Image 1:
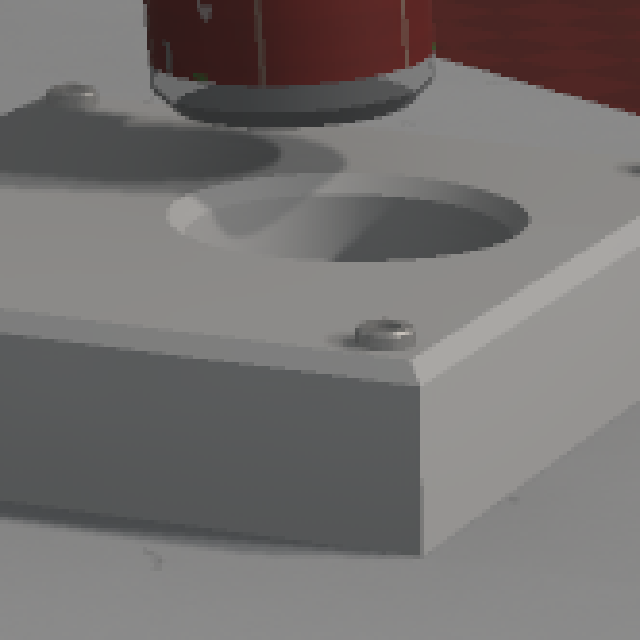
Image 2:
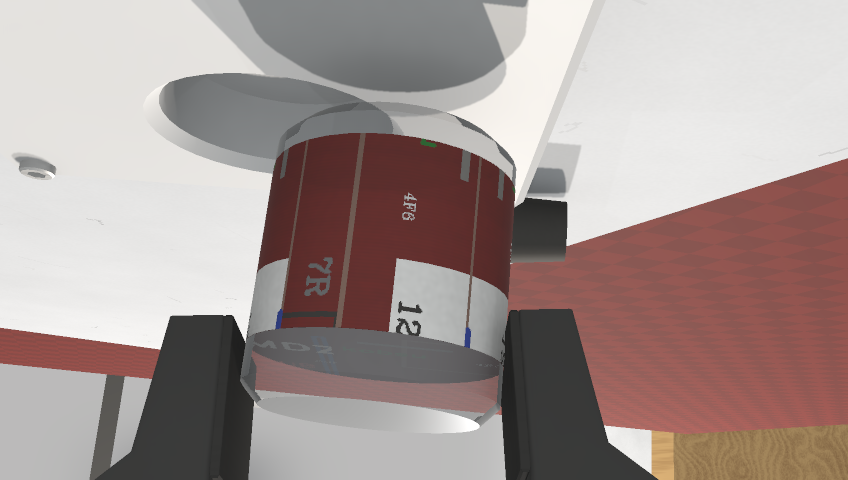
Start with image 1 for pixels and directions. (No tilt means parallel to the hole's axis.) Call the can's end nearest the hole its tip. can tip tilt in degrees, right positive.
3
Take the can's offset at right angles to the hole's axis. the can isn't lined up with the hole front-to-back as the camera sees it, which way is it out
back, away from the camera
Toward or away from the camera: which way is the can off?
Away from the camera
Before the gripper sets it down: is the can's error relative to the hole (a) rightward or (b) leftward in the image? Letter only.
b
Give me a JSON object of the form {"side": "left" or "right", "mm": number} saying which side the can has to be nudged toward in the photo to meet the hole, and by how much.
{"side": "right", "mm": 4.9}
